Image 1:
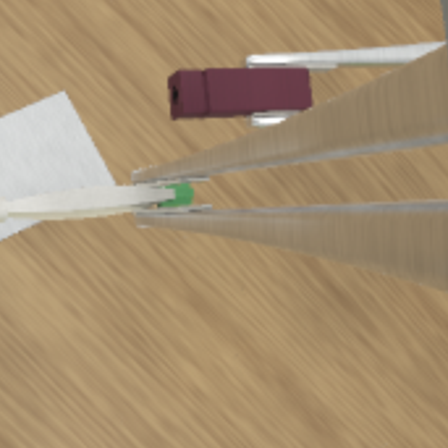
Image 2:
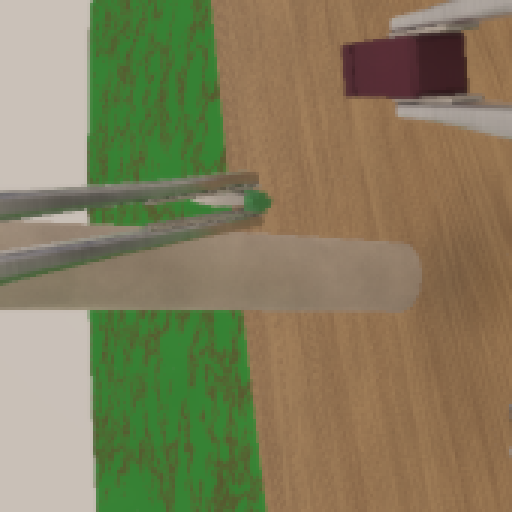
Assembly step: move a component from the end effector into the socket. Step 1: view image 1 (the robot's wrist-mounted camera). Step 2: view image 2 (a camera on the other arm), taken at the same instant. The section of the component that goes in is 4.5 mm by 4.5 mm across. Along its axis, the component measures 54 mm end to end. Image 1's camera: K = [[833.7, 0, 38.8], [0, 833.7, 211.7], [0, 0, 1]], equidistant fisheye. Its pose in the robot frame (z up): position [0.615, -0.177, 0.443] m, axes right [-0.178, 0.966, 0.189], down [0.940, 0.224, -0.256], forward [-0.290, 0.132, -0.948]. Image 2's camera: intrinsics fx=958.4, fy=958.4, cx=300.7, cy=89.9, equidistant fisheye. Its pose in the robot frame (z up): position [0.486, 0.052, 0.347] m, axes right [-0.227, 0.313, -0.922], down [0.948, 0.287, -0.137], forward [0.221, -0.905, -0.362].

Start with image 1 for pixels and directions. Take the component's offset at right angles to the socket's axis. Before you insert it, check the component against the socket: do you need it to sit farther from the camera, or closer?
Farther
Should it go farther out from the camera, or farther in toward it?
Farther out from the camera, 26 mm.
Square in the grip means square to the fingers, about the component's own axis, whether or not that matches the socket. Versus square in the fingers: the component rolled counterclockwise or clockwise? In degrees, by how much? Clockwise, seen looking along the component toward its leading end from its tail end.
Hard to tell from this view: somewhere between 5.0° clockwise and 31.0° counterclockwise. A closer look or another angle would help.
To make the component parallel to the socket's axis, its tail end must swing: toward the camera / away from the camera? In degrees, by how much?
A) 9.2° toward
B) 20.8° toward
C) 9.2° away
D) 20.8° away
C
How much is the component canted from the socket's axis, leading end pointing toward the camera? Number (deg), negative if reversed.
-9.2
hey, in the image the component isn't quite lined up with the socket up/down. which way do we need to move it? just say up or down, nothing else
up
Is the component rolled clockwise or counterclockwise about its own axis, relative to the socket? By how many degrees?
Can't tell exactly from this view: probably between 0.0° and 36.0° counterclockwise. A closer look or another angle would help.
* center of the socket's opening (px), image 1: (175, 95)
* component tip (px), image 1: (189, 194)
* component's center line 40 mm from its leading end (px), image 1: (12, 209)
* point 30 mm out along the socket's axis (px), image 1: (56, 100)
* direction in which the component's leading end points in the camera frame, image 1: [0.96, -0.08, 0.28]
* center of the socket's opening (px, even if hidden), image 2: (368, 69)
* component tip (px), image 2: (262, 202)
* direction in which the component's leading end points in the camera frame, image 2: [0.43, -0.03, -0.90]
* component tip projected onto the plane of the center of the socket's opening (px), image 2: (269, 205)
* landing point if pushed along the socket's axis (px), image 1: (215, 192)
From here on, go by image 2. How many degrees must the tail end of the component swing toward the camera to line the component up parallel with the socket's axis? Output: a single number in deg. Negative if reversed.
-8.7
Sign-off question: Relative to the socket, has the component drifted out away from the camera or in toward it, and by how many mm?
In toward the camera, 17 mm
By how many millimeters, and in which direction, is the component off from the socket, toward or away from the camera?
17 mm toward the camera
